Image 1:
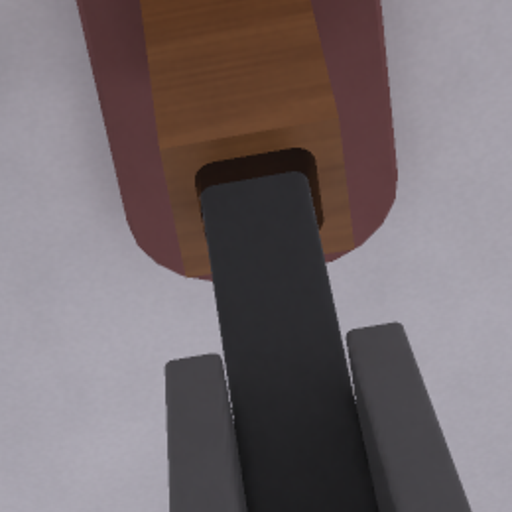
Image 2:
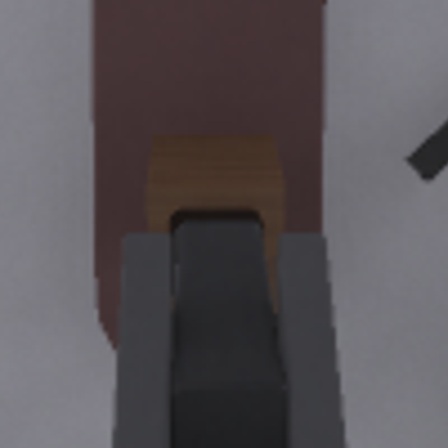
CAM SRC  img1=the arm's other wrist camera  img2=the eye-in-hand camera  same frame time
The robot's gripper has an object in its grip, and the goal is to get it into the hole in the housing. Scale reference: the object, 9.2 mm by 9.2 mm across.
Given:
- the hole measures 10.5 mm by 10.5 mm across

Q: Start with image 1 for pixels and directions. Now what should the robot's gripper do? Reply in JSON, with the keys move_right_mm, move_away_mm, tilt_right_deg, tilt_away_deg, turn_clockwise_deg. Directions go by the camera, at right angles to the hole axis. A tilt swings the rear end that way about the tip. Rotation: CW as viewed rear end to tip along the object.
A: {"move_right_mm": 0.4, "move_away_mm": 0.2, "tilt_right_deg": 0, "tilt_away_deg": 0, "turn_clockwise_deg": 0}
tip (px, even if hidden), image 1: (258, 215)
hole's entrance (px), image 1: (259, 200)
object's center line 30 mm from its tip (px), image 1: (306, 482)
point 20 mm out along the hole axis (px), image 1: (290, 366)
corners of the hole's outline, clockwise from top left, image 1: (191, 165), (313, 144), (325, 234), (208, 254)
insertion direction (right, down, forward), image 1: [-0.07, -0.68, 0.73]
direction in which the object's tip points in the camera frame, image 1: [-0.07, -0.68, 0.73]
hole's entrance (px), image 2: (215, 254)
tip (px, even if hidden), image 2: (219, 260)
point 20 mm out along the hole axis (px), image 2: (218, 309)
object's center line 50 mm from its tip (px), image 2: (227, 430)
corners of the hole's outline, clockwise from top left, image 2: (168, 208), (263, 208), (262, 299), (168, 299)
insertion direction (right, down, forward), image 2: [0.00, -0.22, 0.97]
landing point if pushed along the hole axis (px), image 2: (219, 255)
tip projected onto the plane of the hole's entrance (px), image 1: (255, 199)
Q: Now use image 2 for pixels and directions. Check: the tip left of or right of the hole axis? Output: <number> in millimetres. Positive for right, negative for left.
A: 0
